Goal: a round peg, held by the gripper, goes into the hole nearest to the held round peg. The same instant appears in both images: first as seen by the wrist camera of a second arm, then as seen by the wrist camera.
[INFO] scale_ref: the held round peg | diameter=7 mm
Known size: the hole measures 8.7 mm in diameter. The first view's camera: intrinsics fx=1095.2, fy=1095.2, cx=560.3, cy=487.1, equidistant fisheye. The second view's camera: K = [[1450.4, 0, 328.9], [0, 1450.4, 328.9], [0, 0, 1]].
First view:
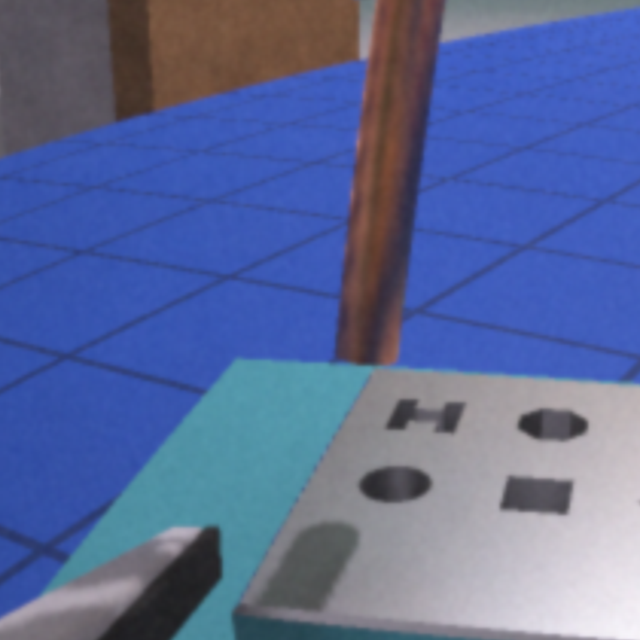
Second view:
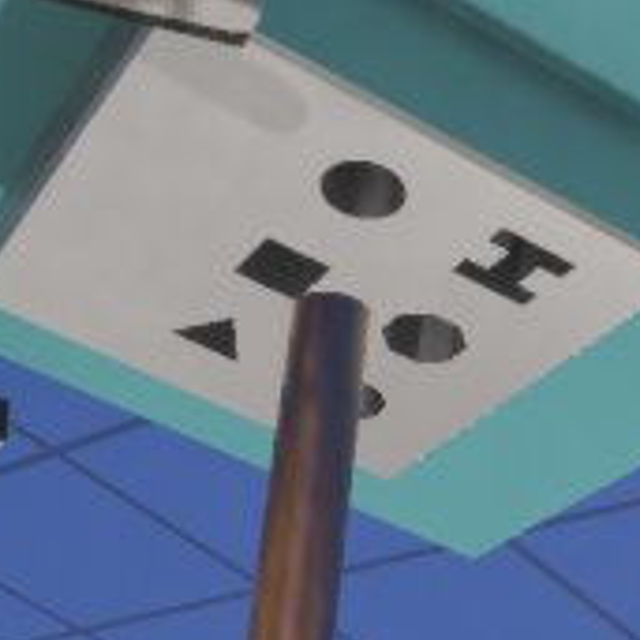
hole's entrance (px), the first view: [395, 483]
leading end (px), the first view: [366, 355]
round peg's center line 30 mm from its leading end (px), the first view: [399, 80]
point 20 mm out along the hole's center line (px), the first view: [388, 324]
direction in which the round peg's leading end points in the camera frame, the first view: [-0.16, 0.91, 0.39]
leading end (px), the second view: [331, 309]
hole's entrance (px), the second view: [362, 190]
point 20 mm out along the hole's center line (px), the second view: [329, 356]
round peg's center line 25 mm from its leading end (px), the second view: [298, 579]
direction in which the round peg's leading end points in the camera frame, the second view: [0.11, -0.89, 0.44]
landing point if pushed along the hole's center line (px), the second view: [359, 170]
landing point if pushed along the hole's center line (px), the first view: [373, 489]

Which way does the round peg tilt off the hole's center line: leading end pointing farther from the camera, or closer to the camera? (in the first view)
closer

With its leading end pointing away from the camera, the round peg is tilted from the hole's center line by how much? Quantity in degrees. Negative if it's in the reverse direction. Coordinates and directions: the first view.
-5

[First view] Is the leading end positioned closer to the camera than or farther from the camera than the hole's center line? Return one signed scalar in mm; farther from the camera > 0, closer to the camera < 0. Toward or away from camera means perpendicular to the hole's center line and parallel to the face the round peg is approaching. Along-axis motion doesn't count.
-1.1

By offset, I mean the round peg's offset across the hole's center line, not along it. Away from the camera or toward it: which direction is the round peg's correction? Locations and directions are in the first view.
Away from the camera.

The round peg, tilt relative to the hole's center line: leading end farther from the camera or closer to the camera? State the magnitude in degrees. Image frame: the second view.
closer, 9 degrees

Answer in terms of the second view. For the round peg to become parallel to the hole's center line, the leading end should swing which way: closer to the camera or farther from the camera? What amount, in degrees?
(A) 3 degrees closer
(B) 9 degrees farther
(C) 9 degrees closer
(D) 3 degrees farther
B

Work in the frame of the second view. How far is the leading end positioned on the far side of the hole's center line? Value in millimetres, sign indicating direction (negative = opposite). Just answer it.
-2.8
